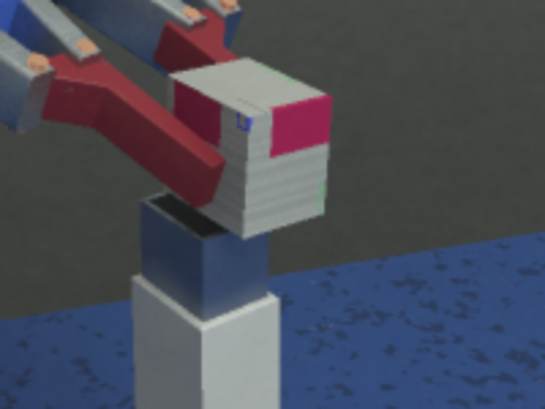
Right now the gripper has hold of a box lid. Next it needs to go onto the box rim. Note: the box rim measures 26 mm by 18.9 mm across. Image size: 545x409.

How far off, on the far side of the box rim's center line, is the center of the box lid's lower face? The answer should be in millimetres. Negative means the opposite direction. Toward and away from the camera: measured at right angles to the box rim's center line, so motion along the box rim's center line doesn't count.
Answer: -1.9
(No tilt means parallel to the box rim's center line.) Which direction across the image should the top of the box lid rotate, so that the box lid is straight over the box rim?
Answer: Left
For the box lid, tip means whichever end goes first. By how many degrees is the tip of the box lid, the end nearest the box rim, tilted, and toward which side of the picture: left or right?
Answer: 3° to the left
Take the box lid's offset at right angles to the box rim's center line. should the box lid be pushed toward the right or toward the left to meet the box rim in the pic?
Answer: toward the left
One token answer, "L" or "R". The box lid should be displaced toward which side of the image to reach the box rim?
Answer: L
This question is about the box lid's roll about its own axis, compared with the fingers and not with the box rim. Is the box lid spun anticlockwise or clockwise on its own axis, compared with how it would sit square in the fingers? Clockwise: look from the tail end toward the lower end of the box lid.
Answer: Clockwise
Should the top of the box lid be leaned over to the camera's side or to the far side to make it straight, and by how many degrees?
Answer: To the camera's side, 2 degrees.
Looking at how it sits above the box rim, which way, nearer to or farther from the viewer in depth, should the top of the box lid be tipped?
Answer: Toward the viewer
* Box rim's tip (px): (203, 208)
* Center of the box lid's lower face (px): (242, 202)
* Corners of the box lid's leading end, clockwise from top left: (163, 190), (242, 168), (323, 214), (242, 240)
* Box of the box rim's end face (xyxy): [139, 177, 269, 241]
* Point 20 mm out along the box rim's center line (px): (202, 130)
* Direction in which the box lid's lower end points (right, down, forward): [-0.06, 0.96, 0.27]
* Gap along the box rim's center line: 2.4 mm
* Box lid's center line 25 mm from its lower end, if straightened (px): (242, 103)
